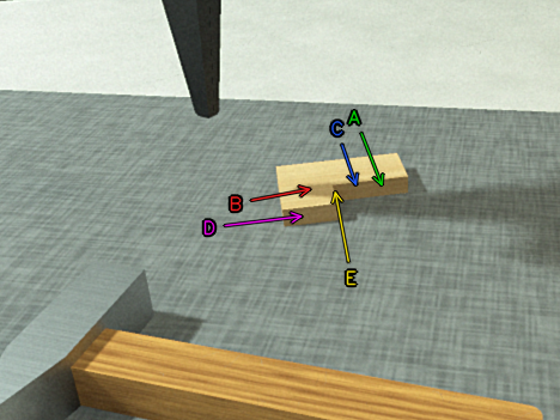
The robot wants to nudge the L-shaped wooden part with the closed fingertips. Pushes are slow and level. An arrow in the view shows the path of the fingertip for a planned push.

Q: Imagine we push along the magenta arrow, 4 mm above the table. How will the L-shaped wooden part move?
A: It slides, and turns counterclockwise by about 15° (seen from above).
